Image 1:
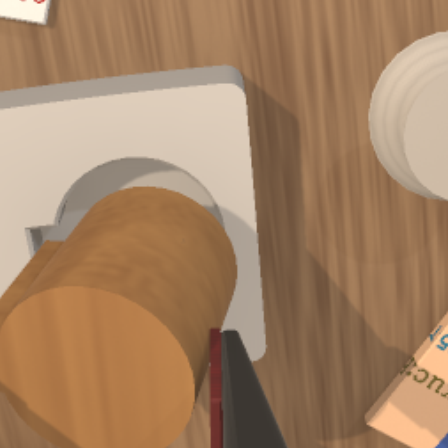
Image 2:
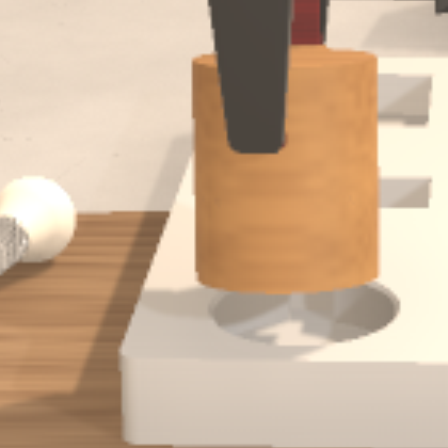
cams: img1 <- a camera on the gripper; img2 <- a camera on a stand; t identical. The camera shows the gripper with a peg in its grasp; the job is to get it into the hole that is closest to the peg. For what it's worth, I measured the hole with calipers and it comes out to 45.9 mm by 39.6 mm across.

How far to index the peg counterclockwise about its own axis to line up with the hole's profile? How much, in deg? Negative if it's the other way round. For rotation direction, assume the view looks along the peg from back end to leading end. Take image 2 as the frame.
+4
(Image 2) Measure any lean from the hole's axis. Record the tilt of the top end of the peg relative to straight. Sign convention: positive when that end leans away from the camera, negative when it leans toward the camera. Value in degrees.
11°
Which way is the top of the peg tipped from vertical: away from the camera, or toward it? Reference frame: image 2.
away
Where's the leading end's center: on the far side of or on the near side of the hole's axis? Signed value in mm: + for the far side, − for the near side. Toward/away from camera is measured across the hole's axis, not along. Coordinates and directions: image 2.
-3
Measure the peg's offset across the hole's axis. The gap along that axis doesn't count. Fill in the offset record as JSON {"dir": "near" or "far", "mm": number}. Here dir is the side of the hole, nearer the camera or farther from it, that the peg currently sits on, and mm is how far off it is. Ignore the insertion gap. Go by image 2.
{"dir": "near", "mm": 3}
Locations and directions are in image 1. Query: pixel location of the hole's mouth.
[138, 239]
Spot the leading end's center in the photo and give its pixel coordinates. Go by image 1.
[153, 265]
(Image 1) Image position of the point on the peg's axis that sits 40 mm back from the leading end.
[102, 359]
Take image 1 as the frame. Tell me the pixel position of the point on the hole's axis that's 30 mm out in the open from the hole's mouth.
[128, 297]
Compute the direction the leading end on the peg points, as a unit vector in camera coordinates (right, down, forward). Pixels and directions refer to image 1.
[0.18, -0.53, 0.83]
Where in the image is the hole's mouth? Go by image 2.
[304, 306]
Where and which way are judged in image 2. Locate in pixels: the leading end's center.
[288, 275]
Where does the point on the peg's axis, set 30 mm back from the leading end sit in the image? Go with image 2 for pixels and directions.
[285, 136]
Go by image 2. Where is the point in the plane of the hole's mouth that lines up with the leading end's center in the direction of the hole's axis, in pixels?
[288, 313]
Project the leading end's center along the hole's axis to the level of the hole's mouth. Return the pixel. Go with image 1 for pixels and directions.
[155, 250]
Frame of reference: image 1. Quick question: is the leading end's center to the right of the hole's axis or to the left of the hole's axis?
Right
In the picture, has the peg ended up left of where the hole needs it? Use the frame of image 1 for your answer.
No
